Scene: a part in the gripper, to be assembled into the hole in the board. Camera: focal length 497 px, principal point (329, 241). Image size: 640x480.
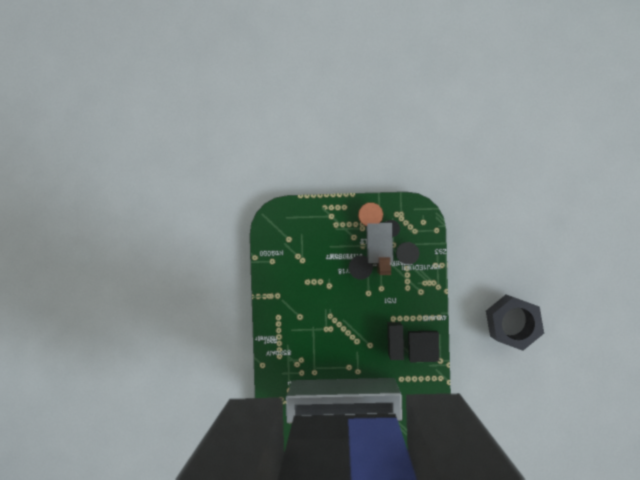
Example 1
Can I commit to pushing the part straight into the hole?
Yes. It's lined up and straight, so push it straight in.
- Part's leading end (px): (344, 418)
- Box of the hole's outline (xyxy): [294, 402, 393, 415]
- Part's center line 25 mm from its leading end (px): (346, 468)
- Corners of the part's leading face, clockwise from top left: (293, 415), (395, 413), (395, 421), (294, 424)
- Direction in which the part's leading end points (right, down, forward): [0.02, -0.01, 1.00]
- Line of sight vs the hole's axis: 19°
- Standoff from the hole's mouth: 6.5 mm
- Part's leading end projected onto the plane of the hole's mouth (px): (344, 408)
